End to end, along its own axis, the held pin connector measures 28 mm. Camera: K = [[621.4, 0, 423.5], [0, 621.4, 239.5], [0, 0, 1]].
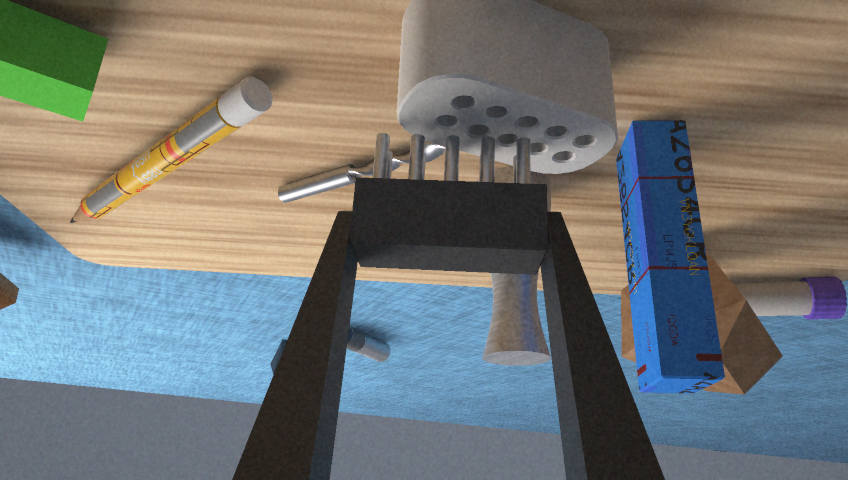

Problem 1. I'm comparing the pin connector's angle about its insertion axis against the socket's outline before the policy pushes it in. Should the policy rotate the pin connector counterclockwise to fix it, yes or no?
No.

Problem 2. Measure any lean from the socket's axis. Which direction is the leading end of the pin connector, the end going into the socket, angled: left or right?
right

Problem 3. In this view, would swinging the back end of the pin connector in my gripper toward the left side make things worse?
Yes

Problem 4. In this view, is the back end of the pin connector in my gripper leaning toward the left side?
Yes

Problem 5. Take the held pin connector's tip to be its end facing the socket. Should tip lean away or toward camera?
away

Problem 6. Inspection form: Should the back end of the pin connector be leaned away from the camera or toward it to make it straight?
The back end should be leaned 2° toward the camera.

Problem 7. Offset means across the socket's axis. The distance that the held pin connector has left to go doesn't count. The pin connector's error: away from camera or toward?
Away from the camera.

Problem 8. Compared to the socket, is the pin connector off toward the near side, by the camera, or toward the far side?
Toward the far side, 3 mm.

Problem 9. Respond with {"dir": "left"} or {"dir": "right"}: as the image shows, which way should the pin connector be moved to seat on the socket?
{"dir": "right"}

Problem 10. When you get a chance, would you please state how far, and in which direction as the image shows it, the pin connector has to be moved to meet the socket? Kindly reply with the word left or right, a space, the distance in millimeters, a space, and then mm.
right 15 mm

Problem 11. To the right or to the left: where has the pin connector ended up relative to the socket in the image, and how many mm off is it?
To the left, 15 mm
